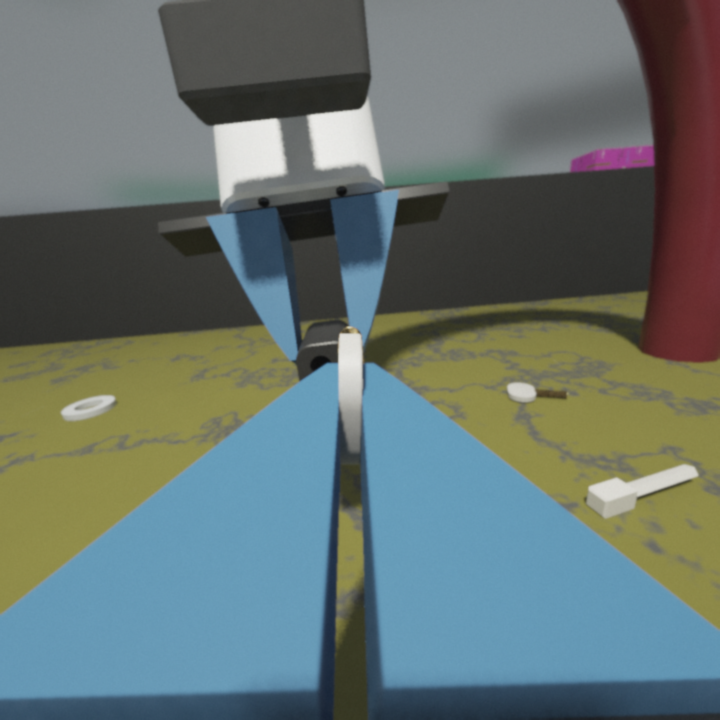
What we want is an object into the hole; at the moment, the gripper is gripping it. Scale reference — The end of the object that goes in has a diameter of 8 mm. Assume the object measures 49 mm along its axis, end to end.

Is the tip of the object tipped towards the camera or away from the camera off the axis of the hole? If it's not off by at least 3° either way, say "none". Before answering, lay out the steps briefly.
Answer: If it were straight, the object would be seen about 15° from end-on
It's seen about 24° from end-on
Its rear end leans 24 - 15 = 9° away from the camera, so its tip points towards the camera
Final answer: Towards
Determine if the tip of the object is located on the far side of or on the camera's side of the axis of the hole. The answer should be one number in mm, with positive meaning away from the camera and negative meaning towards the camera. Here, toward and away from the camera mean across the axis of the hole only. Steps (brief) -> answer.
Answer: Tip at (350, 336), hole at (321, 365)
Gap along the axis ≈ 12.9 mm
Pushed straight in, it lands at (349, 328)
Its miss has a component of 38.9 px towards the camera
Scale that way ≈ 2.47 px/mm
Offset = 38.9 / 2.47 = 15.7 mm
Final answer: -15.7
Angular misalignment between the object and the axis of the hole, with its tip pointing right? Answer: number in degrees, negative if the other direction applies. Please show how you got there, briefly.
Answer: Tip at (350, 336)
30 mm back along its center line: (350, 383)
If it were straight, that would be at (354, 365)
The difference has a component of 2.3 px left
At about 3.79 px/mm, that's 2.3 / 3.79 = 0.6 mm
Its rear end leans asin(0.6 / 30) = 1° that way, so its tip points right
Final answer: 1
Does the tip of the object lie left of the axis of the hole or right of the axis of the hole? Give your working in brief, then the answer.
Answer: Tip at (350, 336), hole at (321, 365)
Gap along the axis ≈ 12.9 mm
Pushed straight in, it lands at (349, 328)
Its miss has a component of 26.7 px right
Scale that way ≈ 2.58 px/mm
Offset = 26.7 / 2.58 = 10.3 mm
Final answer: Right
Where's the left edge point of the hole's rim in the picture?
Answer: (310, 365)
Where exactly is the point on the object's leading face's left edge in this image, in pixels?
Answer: (339, 335)
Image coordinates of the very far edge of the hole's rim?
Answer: (320, 375)
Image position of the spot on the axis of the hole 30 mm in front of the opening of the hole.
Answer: (315, 398)
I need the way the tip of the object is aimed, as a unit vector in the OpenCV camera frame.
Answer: [-0.03, -0.48, 0.88]
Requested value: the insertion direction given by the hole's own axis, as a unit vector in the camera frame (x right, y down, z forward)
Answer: [-0.06, -0.32, 0.95]
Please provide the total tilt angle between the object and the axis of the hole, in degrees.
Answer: 10
